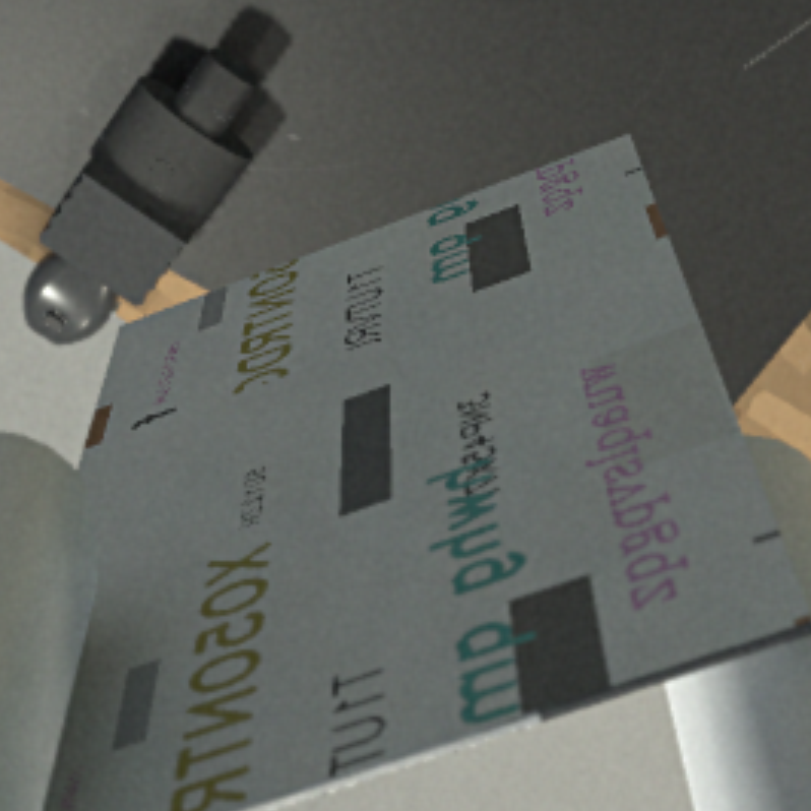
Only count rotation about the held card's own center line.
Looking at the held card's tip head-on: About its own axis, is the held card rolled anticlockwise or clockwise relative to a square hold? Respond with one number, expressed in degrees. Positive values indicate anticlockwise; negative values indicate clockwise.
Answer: -22

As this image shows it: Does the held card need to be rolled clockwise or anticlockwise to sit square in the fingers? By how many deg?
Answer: 22° clockwise

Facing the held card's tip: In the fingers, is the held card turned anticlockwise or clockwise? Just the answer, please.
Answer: Clockwise
